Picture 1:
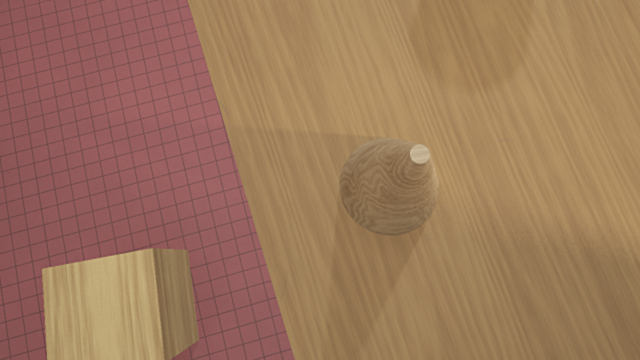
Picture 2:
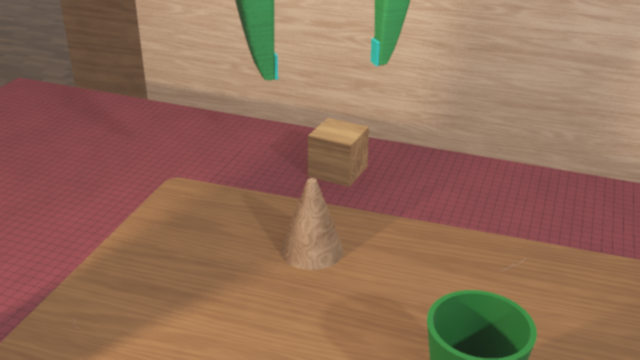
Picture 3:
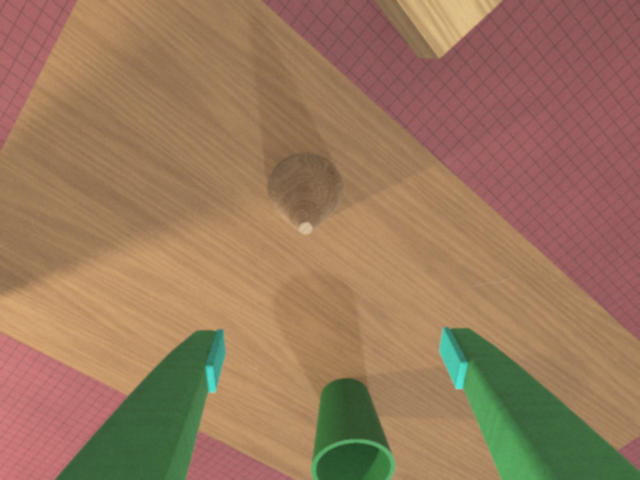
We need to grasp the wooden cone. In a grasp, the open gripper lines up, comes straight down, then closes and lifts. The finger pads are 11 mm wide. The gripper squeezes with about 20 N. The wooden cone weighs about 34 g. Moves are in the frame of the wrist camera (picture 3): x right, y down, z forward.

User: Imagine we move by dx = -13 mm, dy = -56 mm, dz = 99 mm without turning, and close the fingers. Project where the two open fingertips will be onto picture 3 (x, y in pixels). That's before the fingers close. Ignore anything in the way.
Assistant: [242, 204] and [369, 204]

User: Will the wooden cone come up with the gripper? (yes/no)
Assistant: yes

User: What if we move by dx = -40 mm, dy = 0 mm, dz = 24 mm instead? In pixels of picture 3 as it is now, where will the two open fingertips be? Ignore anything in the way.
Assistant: [139, 326] and [325, 324]

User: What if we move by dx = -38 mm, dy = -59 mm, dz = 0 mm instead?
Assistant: [114, 168] and [332, 170]

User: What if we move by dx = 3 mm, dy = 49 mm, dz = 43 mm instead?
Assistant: [253, 424] and [418, 422]

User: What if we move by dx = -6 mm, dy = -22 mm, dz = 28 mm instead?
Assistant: [225, 270] and [406, 270]
